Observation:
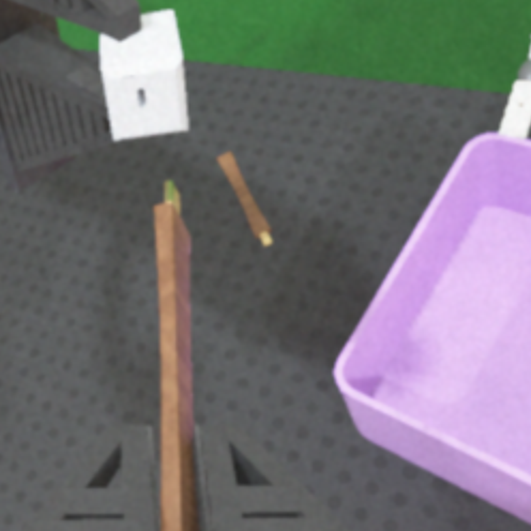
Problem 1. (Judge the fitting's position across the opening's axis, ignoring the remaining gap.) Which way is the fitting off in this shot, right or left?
It's off to the right.
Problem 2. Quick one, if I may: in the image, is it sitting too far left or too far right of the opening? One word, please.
right
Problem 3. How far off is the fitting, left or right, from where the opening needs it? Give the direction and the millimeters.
3.0 mm right
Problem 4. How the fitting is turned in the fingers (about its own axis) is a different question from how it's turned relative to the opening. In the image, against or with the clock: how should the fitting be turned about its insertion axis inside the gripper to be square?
with the clock
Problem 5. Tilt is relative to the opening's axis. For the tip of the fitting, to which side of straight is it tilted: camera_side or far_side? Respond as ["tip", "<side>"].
["tip", "camera_side"]
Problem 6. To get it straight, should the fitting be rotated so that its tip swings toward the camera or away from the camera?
Away from the camera
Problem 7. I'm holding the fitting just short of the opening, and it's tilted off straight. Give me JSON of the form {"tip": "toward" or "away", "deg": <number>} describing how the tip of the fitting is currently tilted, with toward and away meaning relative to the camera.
{"tip": "toward", "deg": 4.7}
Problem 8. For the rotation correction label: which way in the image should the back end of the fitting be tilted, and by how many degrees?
Right, 4.5°
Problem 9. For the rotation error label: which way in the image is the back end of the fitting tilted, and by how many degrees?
Left, 4.5°
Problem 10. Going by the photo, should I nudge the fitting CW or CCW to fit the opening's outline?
Nudge it 15.0° CW.
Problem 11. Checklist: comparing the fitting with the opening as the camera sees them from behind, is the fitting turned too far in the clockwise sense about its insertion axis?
No
